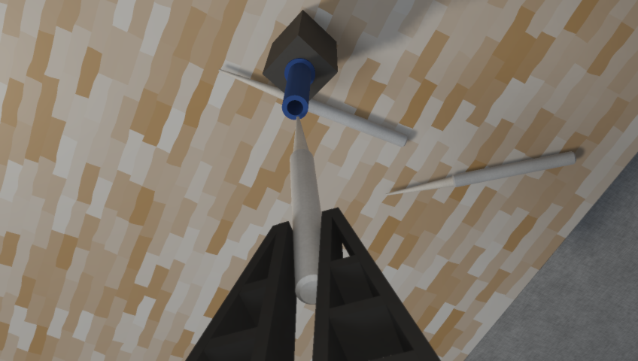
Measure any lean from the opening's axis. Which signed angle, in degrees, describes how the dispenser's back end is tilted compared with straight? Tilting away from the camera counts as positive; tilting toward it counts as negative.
-4°
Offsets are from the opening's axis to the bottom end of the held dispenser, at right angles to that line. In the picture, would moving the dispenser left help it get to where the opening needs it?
Yes
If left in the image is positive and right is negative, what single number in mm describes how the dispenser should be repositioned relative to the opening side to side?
+2 mm
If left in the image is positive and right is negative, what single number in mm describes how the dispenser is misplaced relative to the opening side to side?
-2 mm
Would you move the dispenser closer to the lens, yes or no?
Yes
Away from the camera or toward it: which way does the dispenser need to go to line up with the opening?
toward
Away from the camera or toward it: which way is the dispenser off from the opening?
away
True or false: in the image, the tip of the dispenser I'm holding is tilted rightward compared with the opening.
False
